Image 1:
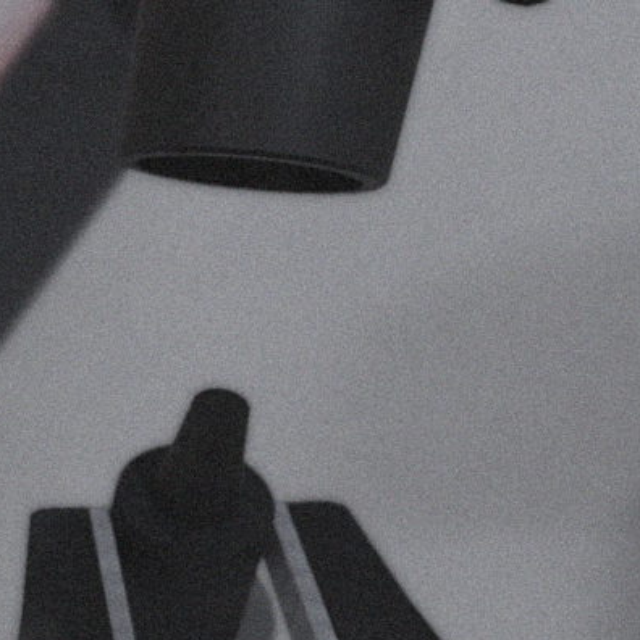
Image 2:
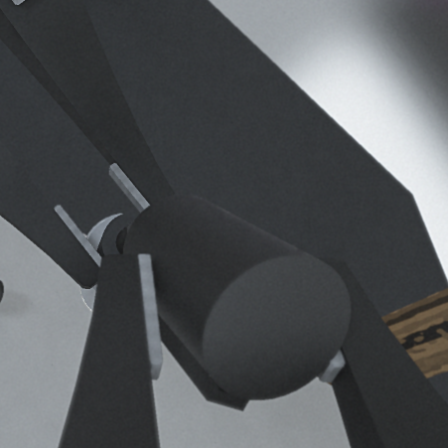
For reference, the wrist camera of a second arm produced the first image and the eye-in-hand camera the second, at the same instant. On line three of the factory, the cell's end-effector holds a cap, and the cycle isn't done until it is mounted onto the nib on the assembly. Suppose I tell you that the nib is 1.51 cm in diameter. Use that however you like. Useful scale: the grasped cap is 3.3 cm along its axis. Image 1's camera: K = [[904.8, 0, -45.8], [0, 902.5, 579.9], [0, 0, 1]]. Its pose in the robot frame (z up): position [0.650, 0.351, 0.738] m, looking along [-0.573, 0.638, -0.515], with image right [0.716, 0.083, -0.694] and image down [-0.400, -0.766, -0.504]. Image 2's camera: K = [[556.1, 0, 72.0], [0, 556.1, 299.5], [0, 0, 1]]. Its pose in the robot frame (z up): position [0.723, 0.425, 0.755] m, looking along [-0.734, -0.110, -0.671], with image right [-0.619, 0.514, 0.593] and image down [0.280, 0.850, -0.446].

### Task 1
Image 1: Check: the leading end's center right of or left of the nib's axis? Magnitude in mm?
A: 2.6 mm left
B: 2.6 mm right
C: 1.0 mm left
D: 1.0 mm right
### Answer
A
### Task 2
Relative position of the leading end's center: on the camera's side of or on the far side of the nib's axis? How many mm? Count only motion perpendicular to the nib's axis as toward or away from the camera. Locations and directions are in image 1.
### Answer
far side, 7.9 mm
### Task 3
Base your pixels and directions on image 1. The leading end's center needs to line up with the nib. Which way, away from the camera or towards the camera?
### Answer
towards
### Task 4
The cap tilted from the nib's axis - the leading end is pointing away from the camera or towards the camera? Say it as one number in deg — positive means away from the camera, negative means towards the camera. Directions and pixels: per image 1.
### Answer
-33
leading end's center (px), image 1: (245, 175)
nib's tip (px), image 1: (221, 405)
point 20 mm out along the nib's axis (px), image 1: (296, 145)
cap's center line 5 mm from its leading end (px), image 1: (262, 97)
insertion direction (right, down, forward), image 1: [0.00, 0.63, 0.77]
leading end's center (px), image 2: (175, 248)
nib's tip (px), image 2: (138, 230)
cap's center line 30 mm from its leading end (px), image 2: (266, 322)
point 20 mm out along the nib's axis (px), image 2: (151, 199)
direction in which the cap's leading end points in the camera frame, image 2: [-0.20, -0.38, 0.90]
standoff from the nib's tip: 14.0 mm
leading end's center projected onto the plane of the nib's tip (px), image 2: (163, 264)
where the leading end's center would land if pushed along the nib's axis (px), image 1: (204, 340)
